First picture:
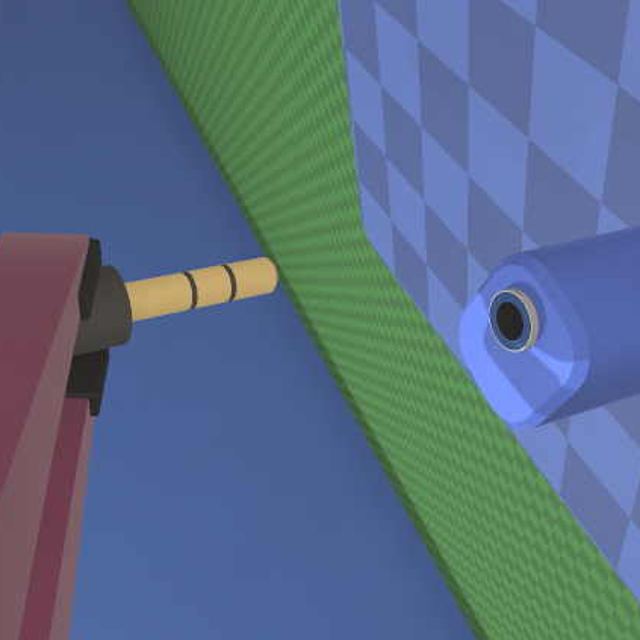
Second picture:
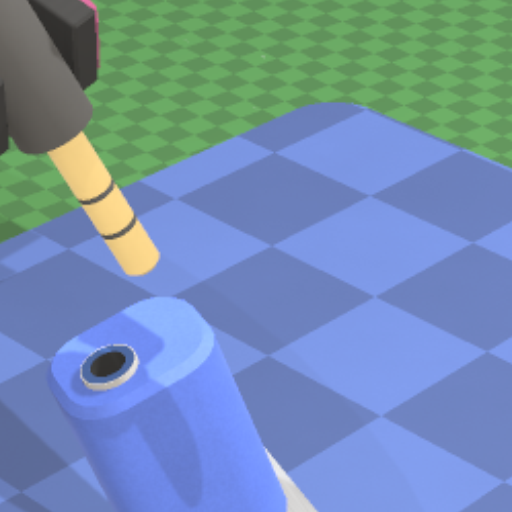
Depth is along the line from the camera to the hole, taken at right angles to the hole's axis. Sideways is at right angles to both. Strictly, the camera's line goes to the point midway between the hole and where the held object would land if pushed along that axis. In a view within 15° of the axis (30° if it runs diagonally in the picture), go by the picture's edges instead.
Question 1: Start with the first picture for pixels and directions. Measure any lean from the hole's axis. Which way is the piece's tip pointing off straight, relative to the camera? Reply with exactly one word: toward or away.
away

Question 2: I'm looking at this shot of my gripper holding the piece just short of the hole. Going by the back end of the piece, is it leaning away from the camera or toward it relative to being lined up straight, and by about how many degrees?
Toward the camera, 7°

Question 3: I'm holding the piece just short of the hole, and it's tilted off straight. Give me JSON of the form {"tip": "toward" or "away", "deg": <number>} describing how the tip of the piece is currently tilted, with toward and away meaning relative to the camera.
{"tip": "away", "deg": 7}

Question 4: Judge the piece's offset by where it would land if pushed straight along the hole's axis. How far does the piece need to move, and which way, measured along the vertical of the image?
17 mm toward the bottom

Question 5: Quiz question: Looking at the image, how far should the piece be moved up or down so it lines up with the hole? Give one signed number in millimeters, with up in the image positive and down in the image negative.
-17 mm

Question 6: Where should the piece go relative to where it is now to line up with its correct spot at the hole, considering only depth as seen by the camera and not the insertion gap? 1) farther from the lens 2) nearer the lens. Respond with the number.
2
